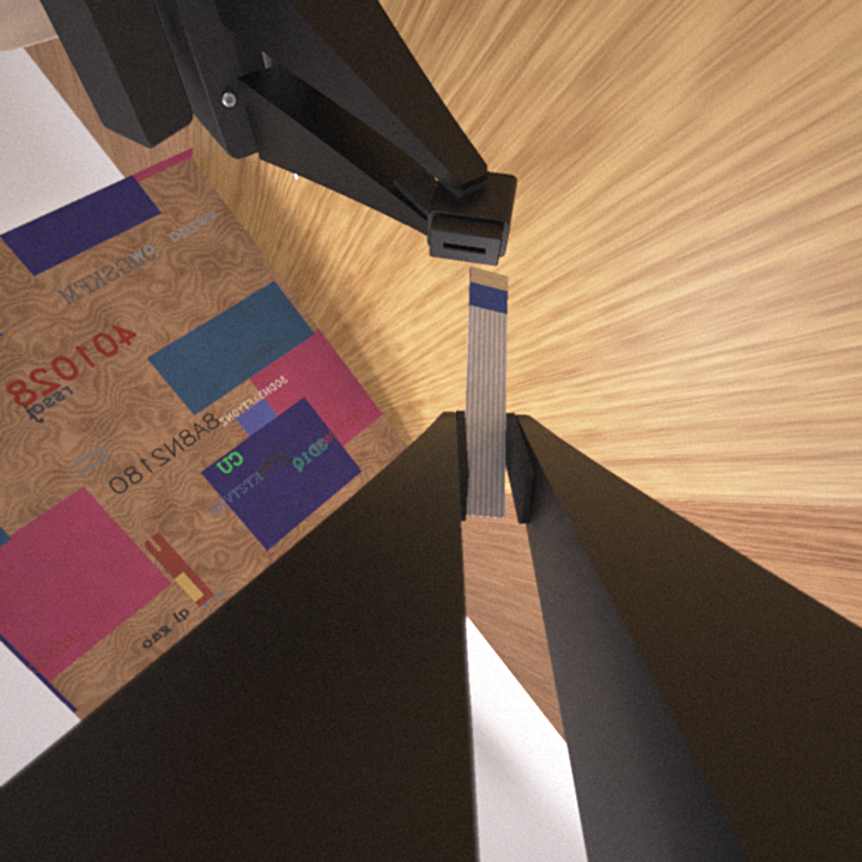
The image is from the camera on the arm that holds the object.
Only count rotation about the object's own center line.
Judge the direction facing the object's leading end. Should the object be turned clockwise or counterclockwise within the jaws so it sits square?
Clockwise
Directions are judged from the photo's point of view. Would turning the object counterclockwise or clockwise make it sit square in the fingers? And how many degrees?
23° counterclockwise
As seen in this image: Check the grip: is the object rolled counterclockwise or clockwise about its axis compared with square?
Clockwise
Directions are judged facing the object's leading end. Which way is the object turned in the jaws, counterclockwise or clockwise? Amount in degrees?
23° counterclockwise
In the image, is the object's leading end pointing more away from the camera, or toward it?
Away
